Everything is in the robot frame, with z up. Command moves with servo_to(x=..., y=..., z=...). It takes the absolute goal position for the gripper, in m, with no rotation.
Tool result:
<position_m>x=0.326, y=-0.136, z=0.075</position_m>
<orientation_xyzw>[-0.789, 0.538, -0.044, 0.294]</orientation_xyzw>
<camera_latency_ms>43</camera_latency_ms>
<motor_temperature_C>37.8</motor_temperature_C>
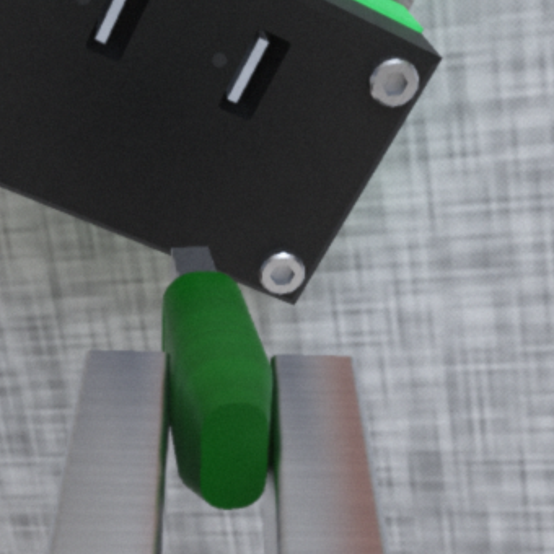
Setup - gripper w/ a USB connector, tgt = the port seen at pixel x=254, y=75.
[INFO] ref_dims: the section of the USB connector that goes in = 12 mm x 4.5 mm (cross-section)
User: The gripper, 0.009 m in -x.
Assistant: servo_to(x=0.317, y=-0.136, z=0.075)
